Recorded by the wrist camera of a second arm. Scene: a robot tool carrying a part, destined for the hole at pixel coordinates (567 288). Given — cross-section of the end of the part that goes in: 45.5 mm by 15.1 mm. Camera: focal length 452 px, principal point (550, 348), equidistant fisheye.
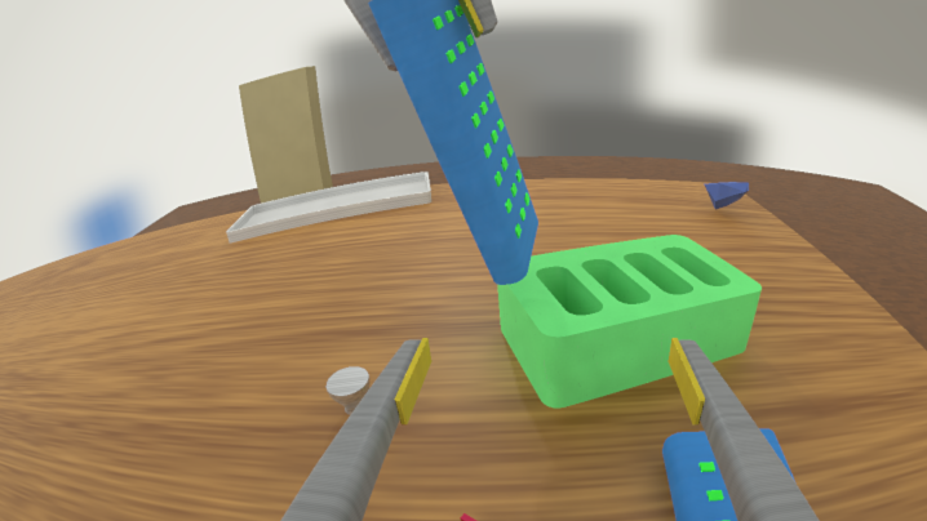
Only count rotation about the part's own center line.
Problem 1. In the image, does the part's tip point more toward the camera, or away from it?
away
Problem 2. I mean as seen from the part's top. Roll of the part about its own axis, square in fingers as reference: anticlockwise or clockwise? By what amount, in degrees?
clockwise, 30°
